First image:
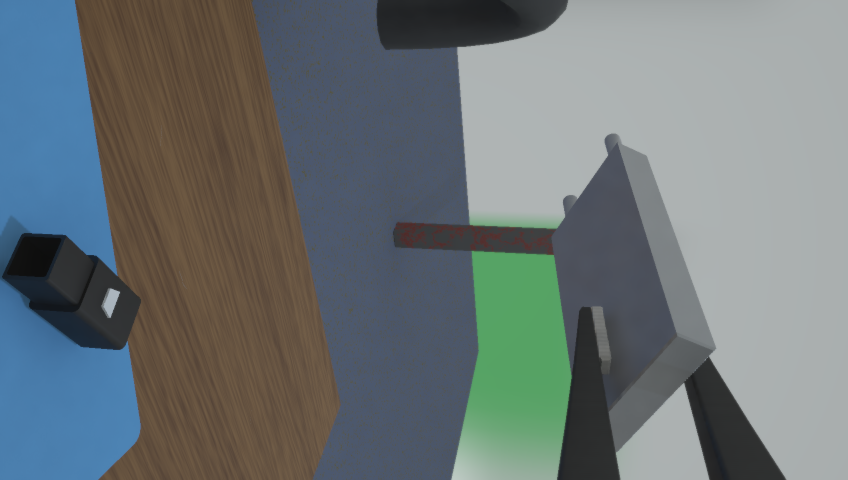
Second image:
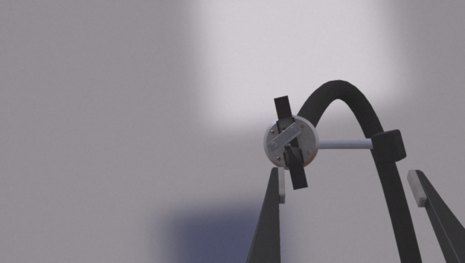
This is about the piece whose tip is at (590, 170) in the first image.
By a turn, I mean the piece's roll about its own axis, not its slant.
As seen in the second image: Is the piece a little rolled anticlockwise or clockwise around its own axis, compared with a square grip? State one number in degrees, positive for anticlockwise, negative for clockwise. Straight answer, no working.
+27
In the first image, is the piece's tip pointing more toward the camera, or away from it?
Away
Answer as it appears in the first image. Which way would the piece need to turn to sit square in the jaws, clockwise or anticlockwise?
Anticlockwise
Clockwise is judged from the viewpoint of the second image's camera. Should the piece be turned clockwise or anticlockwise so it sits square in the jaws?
Clockwise
